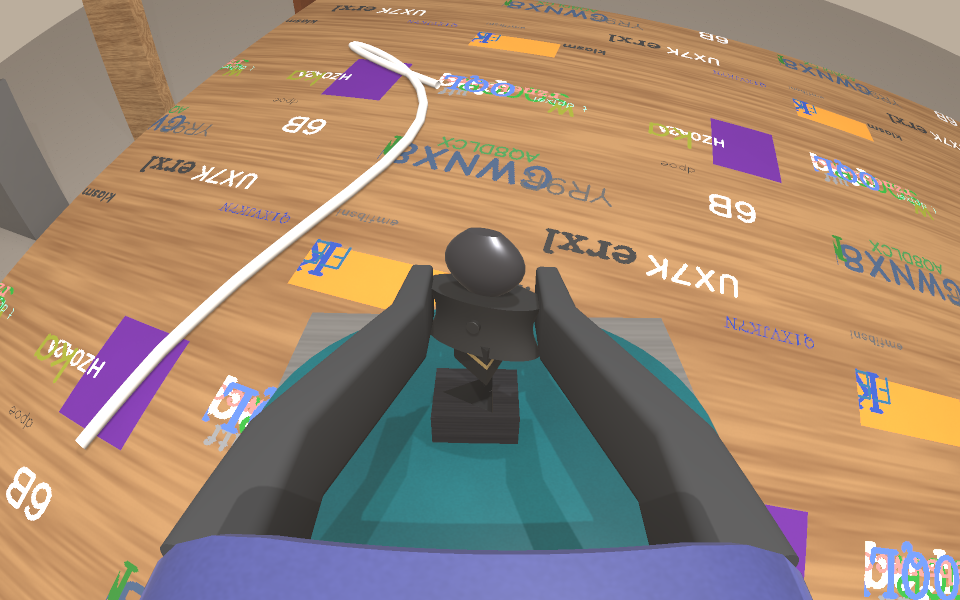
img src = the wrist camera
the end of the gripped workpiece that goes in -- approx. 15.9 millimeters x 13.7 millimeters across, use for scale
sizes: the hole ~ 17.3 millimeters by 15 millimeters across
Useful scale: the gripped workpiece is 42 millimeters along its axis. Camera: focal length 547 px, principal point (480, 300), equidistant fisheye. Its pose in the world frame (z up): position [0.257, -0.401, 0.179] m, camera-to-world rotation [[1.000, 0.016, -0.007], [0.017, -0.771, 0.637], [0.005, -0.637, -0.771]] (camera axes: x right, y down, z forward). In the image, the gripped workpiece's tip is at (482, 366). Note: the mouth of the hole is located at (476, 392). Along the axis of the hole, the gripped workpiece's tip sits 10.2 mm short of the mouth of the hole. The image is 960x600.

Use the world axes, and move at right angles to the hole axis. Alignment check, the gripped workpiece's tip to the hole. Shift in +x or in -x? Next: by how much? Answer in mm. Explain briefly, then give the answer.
Move right ≈ -1.8 mm, along [1.00, 0.01, 0.00]
Move away from the camera ≈ -0.1 mm, along [-0.01, 0.95, -0.32]
x: -1.8 × 1.0 + -0.1 × -0.01 = -1.8 mm
So: -x, 1.8 mm
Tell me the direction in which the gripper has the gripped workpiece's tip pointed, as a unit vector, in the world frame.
[0.00, -0.32, -0.95]
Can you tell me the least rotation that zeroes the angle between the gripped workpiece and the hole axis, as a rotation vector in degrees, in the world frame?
[0, 0, 0]
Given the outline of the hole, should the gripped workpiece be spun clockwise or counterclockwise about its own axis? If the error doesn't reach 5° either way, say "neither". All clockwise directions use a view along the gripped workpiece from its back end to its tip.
Counterclockwise
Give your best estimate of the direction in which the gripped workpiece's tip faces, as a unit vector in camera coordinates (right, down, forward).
[-0.01, 0.85, 0.53]
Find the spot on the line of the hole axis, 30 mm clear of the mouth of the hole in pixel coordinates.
(476, 308)
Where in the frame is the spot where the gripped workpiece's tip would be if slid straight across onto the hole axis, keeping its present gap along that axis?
(476, 366)
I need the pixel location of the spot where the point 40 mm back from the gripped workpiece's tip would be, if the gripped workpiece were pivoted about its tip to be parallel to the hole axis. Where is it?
(484, 240)
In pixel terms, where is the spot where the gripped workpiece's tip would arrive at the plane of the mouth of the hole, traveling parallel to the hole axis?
(482, 392)
